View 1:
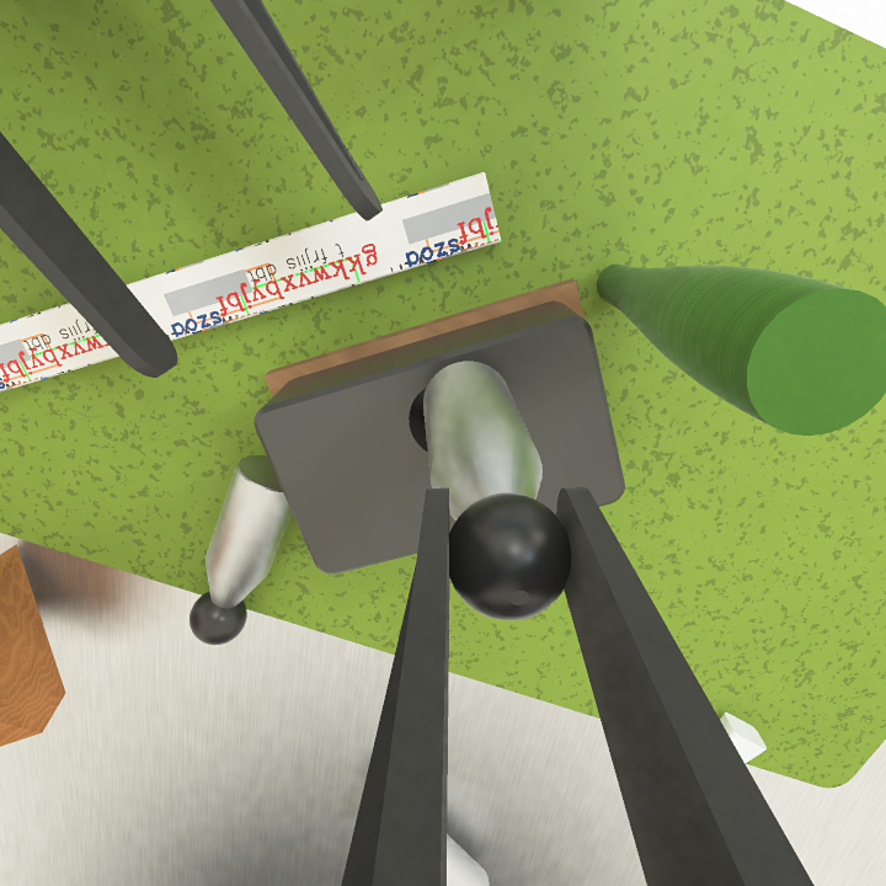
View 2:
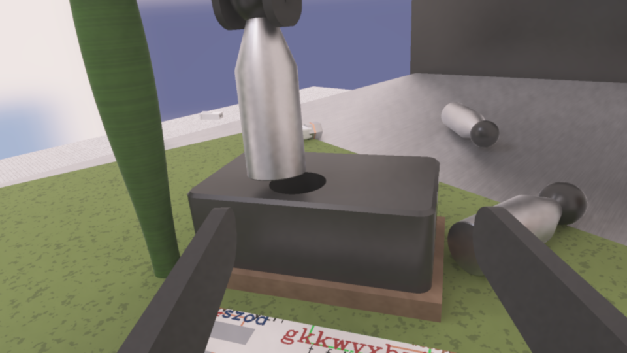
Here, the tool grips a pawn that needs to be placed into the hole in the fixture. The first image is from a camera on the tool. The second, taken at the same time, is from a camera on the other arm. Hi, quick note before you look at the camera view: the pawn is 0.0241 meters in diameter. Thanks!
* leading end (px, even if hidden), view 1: (466, 402)
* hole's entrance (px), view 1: (450, 420)
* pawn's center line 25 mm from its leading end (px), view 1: (477, 442)
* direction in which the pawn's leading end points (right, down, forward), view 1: [-0.07, -0.45, 0.89]
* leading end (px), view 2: (277, 173)
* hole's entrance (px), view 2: (297, 182)
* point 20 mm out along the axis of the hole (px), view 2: (293, 136)
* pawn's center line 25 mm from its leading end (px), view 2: (270, 112)
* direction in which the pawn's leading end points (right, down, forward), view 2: [0.08, 0.97, 0.24]
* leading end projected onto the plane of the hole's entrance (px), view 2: (278, 186)
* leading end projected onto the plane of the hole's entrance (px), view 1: (466, 395)

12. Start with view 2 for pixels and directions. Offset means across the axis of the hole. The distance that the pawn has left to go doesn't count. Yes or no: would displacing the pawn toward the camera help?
No

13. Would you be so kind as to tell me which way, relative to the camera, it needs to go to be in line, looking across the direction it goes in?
Away from the camera

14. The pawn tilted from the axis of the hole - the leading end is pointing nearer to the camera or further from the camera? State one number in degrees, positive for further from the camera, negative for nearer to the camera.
-8

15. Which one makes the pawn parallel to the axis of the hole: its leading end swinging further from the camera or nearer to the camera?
further

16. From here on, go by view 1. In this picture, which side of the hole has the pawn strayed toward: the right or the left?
It has strayed toward the right.

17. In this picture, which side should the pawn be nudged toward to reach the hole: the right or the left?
It should be nudged toward the left.
